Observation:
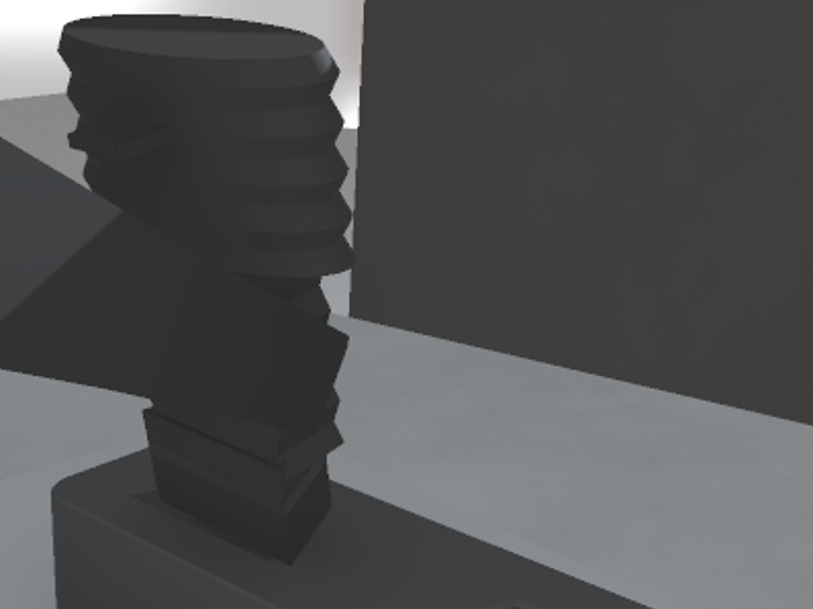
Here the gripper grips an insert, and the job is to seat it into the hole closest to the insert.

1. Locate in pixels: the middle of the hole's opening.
(229, 507)

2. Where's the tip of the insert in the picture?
(255, 512)

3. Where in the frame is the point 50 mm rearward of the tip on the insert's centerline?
(217, 259)

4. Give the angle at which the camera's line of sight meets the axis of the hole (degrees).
64 deg

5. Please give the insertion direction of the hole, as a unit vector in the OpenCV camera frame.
[-0.04, 0.93, 0.37]

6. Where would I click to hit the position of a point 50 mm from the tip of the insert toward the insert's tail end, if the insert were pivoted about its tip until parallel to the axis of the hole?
(261, 244)

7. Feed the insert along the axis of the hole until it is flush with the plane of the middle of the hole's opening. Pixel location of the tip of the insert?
(255, 521)

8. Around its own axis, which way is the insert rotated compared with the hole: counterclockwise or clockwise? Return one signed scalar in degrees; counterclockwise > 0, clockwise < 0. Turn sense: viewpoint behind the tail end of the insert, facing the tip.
-2

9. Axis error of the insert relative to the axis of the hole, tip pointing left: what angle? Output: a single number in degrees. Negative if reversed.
-8

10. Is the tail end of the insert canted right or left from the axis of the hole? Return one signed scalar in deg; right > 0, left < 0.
-8

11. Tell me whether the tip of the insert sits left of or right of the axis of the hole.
Right

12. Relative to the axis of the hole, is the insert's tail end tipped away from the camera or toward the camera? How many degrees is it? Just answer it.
Toward, 8 deg

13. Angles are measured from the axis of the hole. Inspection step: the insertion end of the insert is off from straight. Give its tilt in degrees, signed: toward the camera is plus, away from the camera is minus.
-8°

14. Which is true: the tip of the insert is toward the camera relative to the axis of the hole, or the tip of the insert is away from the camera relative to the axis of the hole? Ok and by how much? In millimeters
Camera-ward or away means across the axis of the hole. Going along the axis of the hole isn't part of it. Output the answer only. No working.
Toward, 5 mm
